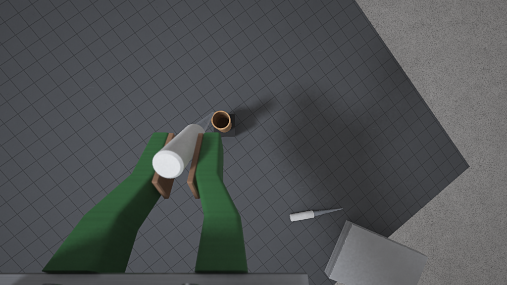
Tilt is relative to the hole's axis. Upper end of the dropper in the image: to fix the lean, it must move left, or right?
right
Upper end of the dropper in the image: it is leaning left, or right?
left
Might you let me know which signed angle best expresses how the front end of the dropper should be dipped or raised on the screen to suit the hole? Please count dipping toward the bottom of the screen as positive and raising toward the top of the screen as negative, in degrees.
+20°
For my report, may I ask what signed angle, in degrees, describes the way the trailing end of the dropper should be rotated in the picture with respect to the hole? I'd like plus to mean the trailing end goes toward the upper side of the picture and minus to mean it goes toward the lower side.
+20°
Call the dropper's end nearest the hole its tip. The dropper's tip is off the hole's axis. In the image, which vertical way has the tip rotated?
Up
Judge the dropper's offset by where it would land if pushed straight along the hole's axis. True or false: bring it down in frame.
True
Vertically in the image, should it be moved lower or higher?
Lower
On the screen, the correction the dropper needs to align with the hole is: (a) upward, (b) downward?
(b) downward
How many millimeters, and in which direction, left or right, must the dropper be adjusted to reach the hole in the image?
3.3 mm, right
